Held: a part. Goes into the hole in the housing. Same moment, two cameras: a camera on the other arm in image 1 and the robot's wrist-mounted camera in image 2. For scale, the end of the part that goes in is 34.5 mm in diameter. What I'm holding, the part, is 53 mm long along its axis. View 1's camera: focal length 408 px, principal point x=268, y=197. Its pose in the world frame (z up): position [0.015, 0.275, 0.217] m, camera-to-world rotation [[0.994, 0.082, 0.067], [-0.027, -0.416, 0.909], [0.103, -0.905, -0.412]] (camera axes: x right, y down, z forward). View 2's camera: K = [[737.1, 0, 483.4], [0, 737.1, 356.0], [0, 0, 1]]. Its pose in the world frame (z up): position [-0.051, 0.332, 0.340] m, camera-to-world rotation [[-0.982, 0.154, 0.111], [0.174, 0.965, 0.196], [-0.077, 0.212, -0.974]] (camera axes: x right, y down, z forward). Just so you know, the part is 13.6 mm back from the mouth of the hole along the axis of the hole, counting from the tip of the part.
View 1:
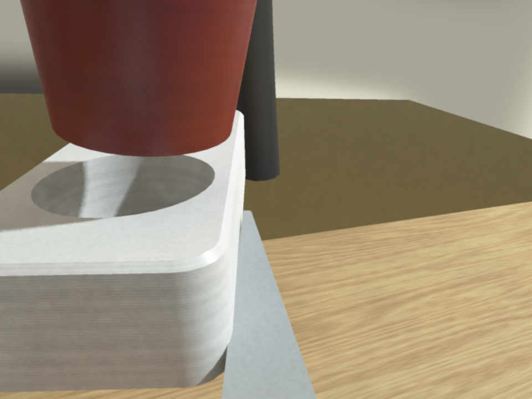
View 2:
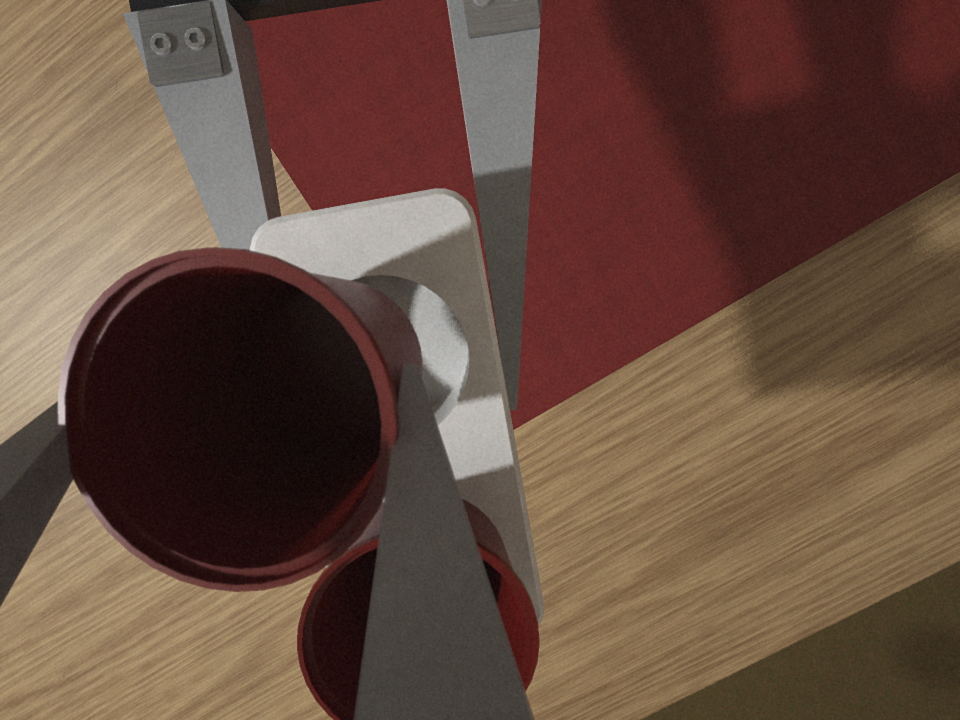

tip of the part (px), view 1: x=146, y=122
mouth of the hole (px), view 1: x=128, y=178
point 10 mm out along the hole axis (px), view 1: x=121, y=135
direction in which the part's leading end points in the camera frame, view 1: [-0.12, 0.87, 0.47]
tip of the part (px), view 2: x=340, y=363
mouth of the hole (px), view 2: x=383, y=361
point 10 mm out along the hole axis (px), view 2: x=378, y=371
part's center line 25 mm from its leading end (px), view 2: x=297, y=386
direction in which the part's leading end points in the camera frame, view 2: [0.11, -0.15, 0.98]
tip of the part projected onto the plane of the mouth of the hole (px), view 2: x=350, y=350
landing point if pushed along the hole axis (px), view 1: x=154, y=184
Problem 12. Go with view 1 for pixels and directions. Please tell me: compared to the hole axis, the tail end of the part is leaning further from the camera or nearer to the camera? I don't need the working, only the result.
nearer
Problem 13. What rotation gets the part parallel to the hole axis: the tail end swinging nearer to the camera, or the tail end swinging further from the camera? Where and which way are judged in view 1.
further
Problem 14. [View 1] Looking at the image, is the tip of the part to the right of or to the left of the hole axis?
right
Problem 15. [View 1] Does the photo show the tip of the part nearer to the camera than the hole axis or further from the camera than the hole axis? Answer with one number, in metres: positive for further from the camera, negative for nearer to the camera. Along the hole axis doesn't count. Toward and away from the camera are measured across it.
-0.0056
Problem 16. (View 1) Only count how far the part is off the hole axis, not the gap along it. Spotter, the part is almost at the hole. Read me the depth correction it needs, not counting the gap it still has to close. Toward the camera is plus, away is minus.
-5.6 mm
